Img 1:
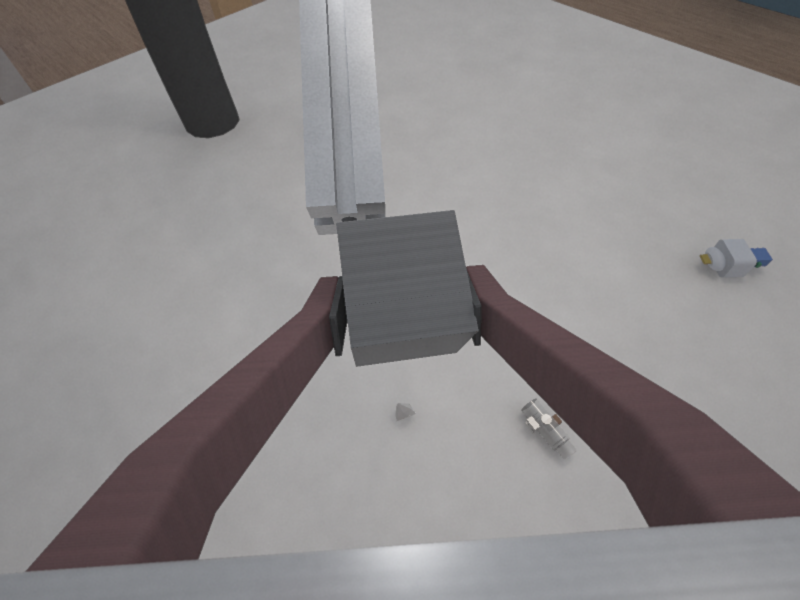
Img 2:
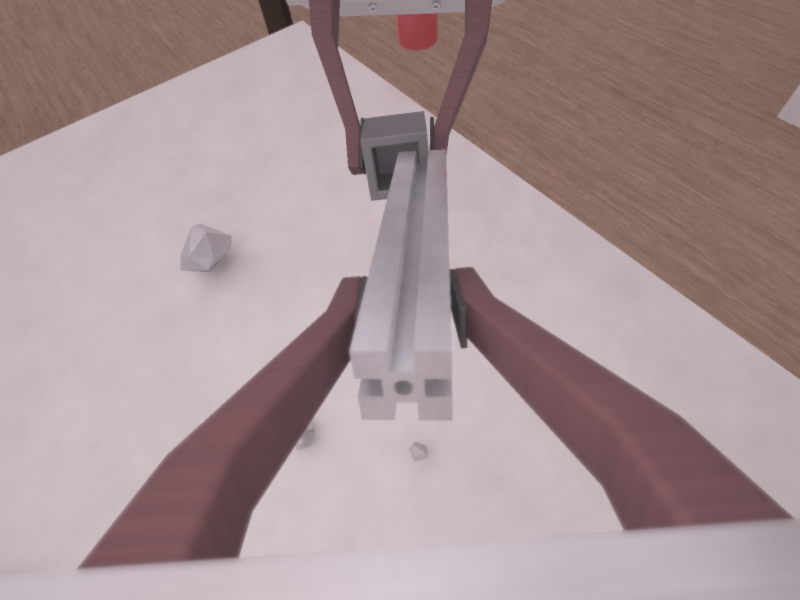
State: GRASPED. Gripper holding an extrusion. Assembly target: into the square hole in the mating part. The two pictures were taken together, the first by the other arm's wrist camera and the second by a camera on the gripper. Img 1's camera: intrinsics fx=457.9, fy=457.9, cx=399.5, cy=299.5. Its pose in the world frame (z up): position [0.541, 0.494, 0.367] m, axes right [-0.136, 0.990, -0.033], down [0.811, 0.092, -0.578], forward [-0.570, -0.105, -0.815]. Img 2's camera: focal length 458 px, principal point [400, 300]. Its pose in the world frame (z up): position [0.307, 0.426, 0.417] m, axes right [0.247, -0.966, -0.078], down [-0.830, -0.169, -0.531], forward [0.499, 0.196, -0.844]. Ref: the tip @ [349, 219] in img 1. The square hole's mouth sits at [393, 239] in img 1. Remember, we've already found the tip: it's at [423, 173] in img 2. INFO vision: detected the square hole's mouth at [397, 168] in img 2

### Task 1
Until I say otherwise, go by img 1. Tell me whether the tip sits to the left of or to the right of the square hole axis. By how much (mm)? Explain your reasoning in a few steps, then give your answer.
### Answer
Tip at [349, 219], square hole at [393, 239]
Gap along the axis ≈ 7.7 mm
Pushed straight in, it lands at [352, 245]
Its miss has a component of 41.4 px to the left
Scale that way ≈ 3.71 px/mm
Offset = 41.4 / 3.71 = 11.2 mm
So: left, 11.2 mm

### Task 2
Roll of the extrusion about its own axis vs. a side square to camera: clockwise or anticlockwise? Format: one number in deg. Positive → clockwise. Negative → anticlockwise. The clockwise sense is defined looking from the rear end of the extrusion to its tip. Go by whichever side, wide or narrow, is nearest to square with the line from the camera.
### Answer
4

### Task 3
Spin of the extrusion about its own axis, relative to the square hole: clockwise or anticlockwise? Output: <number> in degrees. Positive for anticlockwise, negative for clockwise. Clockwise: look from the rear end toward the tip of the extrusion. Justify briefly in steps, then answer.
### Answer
Across its tip, its midline runs from [312, 222] to [385, 217]
Matched to the square hole, that would run from [312, 221] to [385, 218]
So it's rolled about 2° clockwise
So: -2

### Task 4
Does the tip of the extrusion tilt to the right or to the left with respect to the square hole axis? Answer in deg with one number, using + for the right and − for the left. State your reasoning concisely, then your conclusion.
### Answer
Tip at [349, 219]
50 mm back along its center line: [340, 62]
If it were straight, that would be at [330, 71]
The difference has a component of 11.6 px to the right
At about 3.33 px/mm, that's 11.6 / 3.33 = 3.5 mm
Its rear end leans asin(3.5 / 50) = 4° that way, so its tip points to the left
So: -4

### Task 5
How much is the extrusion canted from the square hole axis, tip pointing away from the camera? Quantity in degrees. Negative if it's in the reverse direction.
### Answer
4

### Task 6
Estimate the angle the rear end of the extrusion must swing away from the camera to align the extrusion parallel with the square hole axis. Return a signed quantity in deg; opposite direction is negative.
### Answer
4
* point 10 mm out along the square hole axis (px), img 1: [388, 206]
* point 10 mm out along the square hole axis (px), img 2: [397, 177]
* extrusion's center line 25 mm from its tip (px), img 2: [421, 196]
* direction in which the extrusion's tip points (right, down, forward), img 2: [0.07, -0.57, 0.82]
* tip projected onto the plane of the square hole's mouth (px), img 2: [422, 166]

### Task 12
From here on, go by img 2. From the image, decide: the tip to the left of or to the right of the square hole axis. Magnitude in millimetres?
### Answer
right, 11.2 mm

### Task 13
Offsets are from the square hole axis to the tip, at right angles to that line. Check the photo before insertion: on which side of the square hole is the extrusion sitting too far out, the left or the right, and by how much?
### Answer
The right, 11.2 mm
